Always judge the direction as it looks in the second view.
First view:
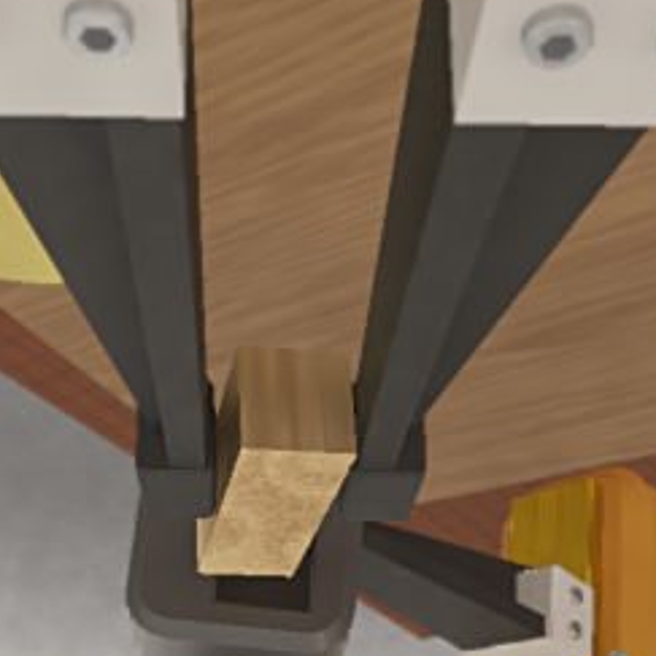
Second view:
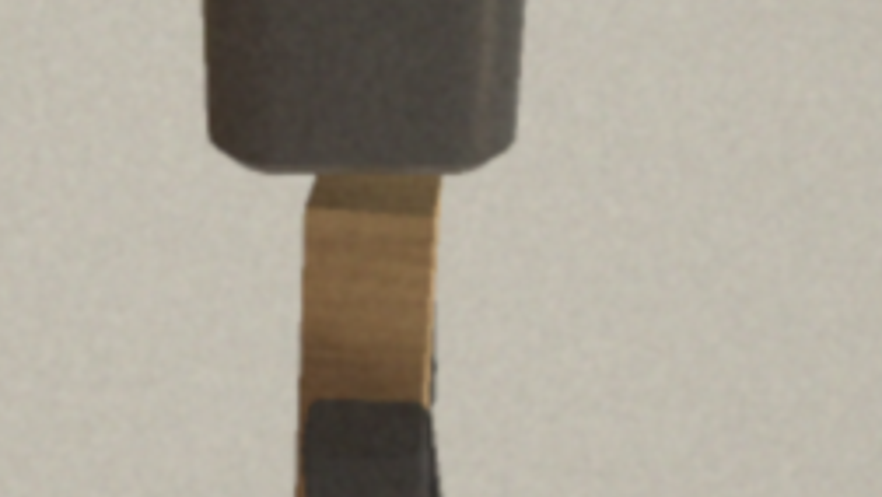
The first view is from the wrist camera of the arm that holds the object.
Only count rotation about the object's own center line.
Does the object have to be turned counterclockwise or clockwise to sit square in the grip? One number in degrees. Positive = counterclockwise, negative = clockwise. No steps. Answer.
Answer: 2.7
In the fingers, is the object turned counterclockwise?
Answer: No
